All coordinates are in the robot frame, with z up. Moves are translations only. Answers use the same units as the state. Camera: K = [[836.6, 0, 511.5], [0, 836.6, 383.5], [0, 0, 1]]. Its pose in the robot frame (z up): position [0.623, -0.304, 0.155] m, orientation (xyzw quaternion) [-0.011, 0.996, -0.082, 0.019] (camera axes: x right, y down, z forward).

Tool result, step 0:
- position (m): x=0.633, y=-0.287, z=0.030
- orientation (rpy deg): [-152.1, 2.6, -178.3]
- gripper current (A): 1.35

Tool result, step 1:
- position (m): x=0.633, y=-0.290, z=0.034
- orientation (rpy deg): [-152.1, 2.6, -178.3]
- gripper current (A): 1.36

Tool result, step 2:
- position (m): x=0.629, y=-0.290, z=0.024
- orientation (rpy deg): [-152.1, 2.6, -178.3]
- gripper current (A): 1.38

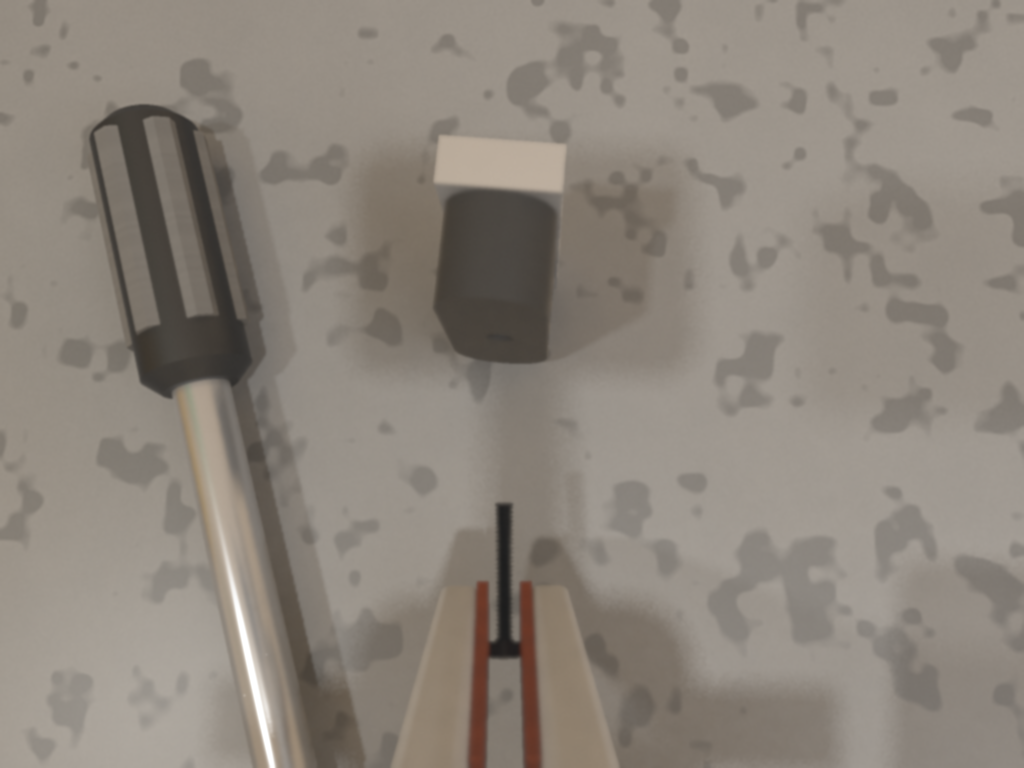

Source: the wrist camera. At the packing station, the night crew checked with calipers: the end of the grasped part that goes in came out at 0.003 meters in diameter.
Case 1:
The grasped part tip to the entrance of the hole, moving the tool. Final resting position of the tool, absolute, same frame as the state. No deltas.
x=0.631, y=-0.317, z=0.021
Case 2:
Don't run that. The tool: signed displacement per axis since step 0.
x=-0.004, y=-0.003, z=-0.006
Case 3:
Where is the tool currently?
x=0.629, y=-0.290, z=0.024
